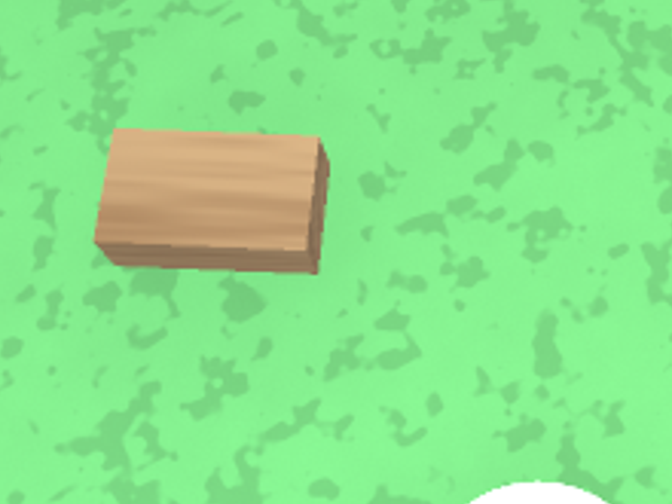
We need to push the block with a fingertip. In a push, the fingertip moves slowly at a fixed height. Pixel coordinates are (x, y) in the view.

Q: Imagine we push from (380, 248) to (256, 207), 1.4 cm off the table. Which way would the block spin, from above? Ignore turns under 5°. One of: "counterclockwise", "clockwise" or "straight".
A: straight
